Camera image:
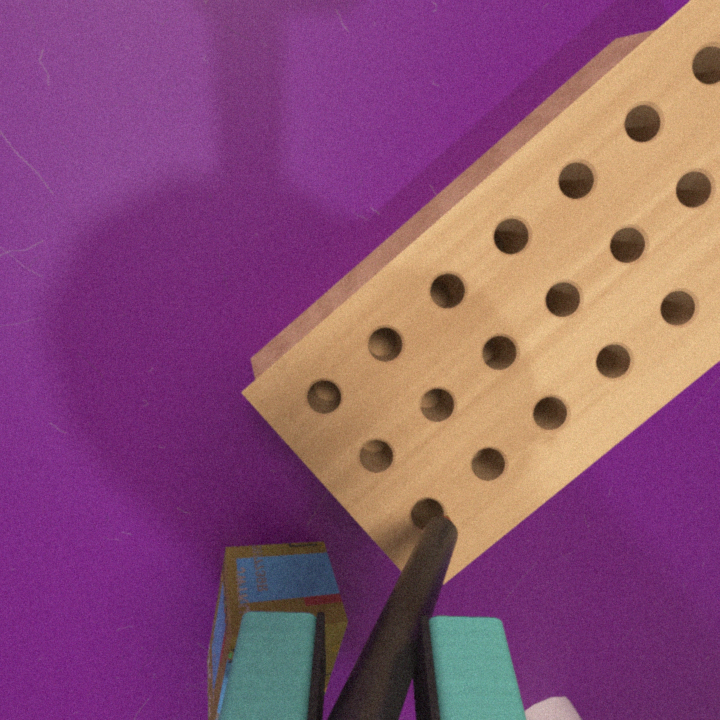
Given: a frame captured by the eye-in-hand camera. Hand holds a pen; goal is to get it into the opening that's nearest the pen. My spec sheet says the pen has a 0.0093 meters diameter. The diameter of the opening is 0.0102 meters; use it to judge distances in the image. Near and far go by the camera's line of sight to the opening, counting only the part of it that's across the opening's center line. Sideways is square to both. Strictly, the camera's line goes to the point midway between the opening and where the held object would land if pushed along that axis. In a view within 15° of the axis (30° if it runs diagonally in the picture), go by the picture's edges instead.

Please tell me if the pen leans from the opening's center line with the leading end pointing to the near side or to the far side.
Far side
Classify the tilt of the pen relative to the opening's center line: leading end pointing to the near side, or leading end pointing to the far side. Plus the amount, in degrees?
7.9° to the far side
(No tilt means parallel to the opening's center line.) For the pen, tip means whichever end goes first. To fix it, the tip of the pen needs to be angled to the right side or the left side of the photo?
It needs to be angled to the left side.
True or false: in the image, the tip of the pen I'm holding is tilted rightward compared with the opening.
True
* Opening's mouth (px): [427, 515]
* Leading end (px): [447, 516]
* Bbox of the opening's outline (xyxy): [411, 499, 444, 531]
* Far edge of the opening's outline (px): [433, 530]
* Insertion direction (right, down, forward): [0.00, -0.09, 1.00]
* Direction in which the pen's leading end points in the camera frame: [0.34, -0.08, 0.94]
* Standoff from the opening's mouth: 2.6 mm
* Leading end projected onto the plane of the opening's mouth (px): [446, 513]
